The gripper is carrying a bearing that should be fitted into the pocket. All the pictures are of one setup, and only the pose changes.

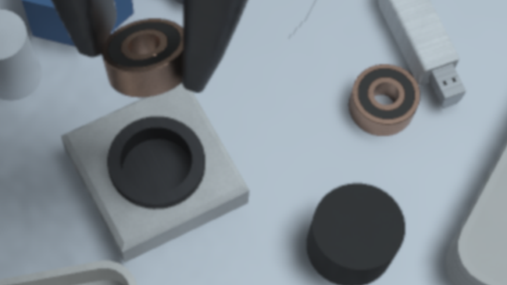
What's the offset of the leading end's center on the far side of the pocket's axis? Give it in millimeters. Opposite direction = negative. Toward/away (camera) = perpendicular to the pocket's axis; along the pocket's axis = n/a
+1.7
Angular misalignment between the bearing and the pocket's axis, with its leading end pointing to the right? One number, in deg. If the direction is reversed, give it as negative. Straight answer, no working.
+6
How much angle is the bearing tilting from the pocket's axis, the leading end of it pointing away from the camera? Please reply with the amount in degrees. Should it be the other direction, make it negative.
-21
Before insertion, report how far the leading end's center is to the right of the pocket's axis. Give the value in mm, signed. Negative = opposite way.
+0.9
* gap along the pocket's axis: 47.9 mm

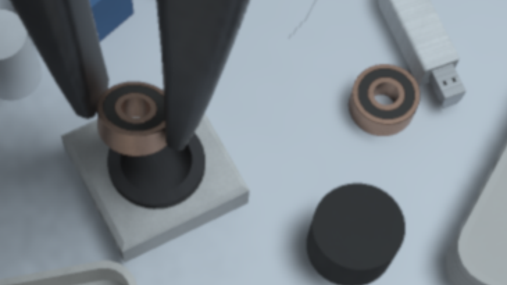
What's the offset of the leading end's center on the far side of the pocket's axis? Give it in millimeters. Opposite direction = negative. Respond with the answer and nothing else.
+3.2
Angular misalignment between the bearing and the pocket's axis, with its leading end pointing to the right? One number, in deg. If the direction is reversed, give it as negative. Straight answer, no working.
-7
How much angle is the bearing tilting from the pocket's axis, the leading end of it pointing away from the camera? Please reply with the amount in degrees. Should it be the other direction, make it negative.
-15
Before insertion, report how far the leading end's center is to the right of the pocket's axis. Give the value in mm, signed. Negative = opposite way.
-5.4
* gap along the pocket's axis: 16.1 mm

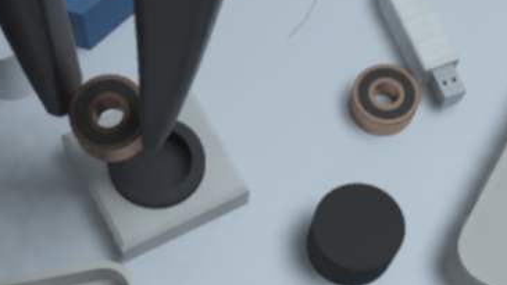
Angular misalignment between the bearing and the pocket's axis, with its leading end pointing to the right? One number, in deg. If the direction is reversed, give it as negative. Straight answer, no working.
+5
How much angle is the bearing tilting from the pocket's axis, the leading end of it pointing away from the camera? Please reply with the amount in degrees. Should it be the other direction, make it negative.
+6
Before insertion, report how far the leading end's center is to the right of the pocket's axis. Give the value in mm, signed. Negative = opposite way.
-12.0
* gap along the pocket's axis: 25.3 mm

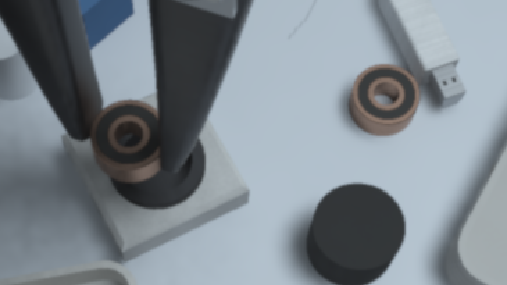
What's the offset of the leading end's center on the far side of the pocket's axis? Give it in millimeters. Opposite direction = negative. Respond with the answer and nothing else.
-2.5
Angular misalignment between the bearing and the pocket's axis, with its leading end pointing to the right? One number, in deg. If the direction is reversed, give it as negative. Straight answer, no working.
0
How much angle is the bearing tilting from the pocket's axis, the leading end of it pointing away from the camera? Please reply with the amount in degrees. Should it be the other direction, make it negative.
0
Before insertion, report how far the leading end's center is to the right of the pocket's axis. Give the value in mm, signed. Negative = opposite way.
-7.6
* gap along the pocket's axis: 14.5 mm

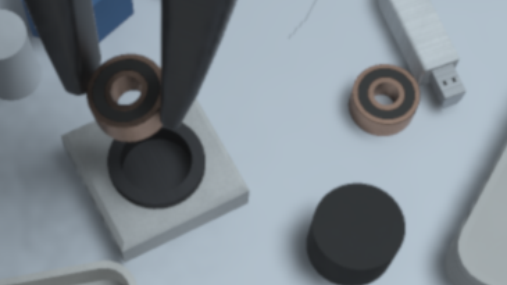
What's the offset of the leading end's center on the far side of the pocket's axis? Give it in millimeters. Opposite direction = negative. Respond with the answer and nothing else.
+3.4
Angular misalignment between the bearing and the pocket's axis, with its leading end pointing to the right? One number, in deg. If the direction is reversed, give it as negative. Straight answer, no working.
+8
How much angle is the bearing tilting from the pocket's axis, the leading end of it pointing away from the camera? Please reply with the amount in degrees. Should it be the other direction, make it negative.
+1
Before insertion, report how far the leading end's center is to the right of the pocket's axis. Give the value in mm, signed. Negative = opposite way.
-5.4
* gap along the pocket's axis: 29.0 mm

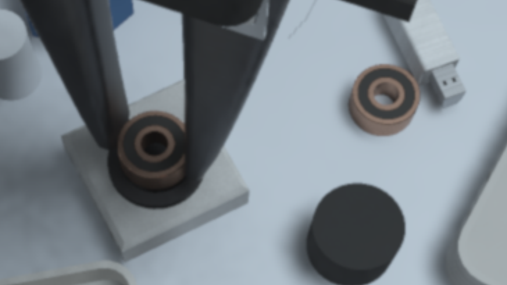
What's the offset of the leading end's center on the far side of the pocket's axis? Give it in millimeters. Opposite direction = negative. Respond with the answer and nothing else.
0.0
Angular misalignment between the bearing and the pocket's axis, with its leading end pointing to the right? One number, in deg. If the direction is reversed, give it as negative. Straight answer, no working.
0
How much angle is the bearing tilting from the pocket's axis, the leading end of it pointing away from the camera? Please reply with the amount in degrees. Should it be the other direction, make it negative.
0
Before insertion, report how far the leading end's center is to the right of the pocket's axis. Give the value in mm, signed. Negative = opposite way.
0.0
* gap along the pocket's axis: 2.5 mm

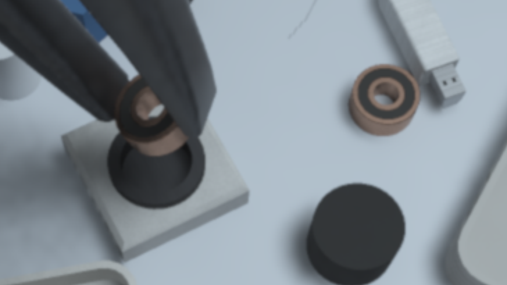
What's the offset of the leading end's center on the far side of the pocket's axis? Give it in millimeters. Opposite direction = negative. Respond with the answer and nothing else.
-1.4
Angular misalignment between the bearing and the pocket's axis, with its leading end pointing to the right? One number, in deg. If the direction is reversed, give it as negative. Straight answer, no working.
+21
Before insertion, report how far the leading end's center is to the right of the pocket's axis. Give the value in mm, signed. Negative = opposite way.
+2.9
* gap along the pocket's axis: 27.5 mm

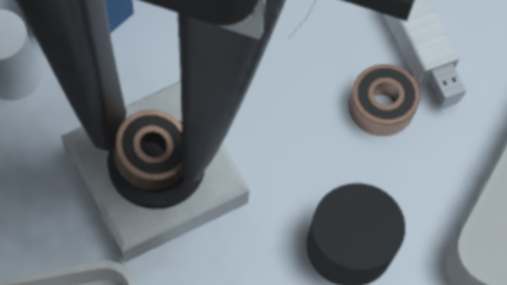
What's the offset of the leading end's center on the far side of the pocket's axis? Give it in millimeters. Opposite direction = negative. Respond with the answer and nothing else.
-0.5
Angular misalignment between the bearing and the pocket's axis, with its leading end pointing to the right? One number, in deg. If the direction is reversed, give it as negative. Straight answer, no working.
-10
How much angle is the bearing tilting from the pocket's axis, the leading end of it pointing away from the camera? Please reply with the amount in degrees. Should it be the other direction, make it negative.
+5
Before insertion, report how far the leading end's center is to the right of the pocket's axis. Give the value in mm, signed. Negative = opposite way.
-1.8
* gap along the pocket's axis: 4.3 mm
